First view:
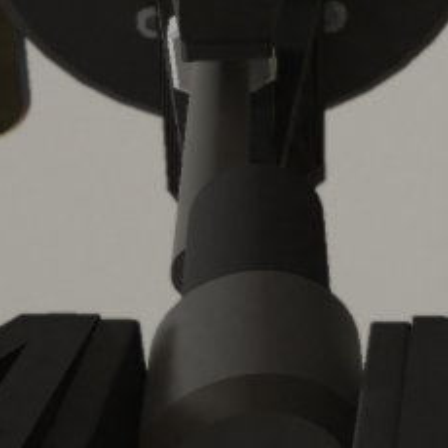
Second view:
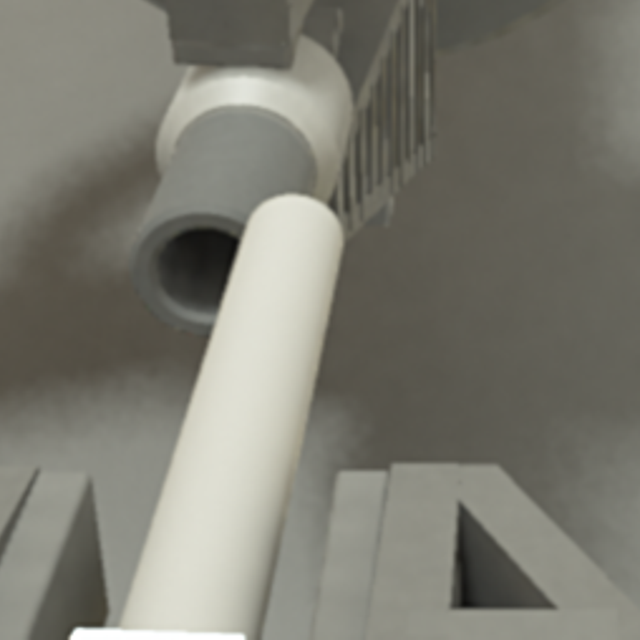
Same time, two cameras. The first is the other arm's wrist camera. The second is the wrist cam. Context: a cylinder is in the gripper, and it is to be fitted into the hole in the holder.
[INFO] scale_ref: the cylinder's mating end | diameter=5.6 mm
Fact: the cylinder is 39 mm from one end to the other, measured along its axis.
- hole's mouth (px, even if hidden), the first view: (256, 217)
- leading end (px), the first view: (209, 272)
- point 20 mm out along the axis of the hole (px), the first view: (257, 82)
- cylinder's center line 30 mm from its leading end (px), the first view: (221, 79)
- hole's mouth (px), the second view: (206, 275)
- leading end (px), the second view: (294, 237)
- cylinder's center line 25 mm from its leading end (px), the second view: (213, 547)
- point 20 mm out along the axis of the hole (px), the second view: (124, 509)
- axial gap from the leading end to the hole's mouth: 1.5 mm
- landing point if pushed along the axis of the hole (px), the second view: (298, 223)
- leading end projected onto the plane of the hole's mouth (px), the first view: (208, 286)
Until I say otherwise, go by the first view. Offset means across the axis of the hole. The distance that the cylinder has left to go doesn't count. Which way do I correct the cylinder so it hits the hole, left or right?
right
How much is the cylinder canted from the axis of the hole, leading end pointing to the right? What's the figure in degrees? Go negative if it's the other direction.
0
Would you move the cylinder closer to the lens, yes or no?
Yes
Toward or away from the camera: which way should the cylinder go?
Toward the camera
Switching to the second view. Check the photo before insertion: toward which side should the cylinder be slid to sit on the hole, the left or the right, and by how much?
The left, 4.2 mm
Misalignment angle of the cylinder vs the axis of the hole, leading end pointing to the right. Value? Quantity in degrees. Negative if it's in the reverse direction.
0
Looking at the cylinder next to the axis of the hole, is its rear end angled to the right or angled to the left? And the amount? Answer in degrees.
0 degrees
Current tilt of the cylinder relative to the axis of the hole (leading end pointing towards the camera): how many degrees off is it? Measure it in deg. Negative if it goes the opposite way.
0
